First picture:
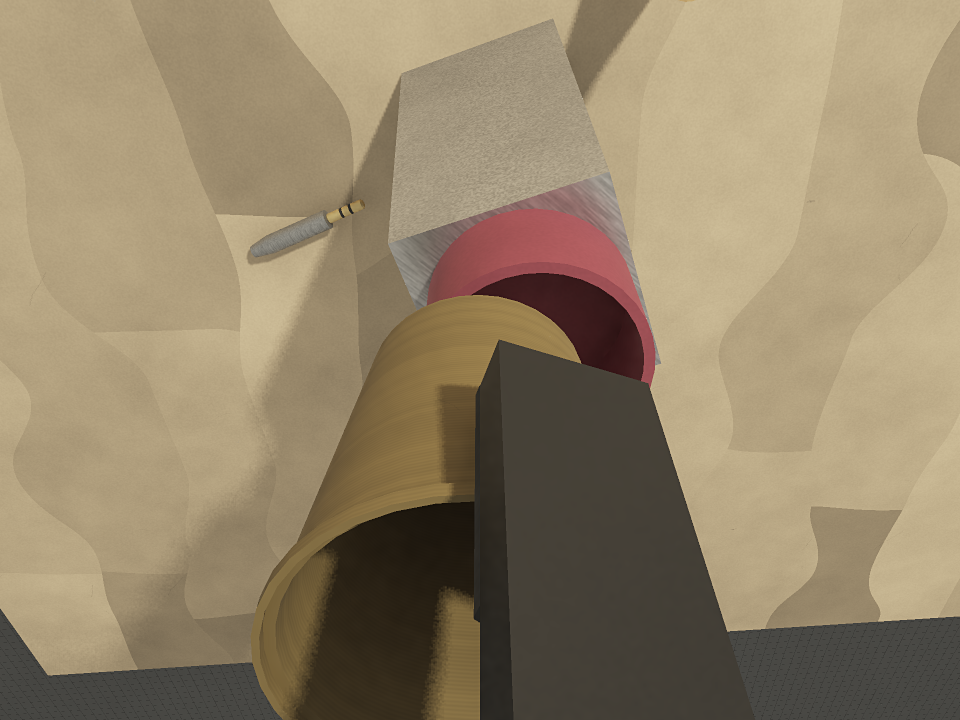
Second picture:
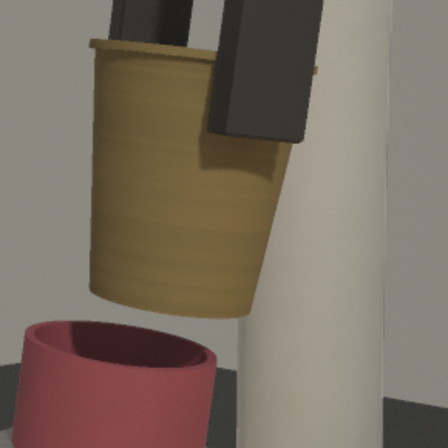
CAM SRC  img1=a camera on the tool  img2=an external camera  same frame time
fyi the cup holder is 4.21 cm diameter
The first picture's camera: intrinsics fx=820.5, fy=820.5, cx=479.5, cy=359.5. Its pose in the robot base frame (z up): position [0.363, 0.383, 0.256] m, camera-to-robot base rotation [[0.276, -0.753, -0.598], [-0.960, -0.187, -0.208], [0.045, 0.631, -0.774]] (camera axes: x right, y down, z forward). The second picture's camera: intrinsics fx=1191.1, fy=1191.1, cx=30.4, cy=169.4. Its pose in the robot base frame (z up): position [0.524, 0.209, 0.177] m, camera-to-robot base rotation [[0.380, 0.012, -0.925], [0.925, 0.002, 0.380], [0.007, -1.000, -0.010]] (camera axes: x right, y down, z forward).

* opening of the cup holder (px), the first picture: (537, 369)
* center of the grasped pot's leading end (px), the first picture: (477, 390)
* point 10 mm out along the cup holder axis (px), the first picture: (540, 397)
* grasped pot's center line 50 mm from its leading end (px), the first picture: (476, 598)
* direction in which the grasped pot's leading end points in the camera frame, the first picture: [0.00, -0.52, 0.85]
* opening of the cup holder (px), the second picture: (120, 343)
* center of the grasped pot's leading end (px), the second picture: (169, 299)
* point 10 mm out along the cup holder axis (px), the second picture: (125, 303)
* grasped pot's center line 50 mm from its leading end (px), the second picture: (196, 96)
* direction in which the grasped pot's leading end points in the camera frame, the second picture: [-0.12, 0.99, 0.08]
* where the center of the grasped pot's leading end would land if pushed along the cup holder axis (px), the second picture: (163, 344)
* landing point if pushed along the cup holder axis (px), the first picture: (477, 358)

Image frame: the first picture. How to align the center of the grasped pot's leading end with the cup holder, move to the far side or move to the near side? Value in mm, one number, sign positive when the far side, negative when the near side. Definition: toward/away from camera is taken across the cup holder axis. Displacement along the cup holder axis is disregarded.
3

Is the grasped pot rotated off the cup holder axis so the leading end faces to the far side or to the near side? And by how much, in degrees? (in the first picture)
0.0 degrees
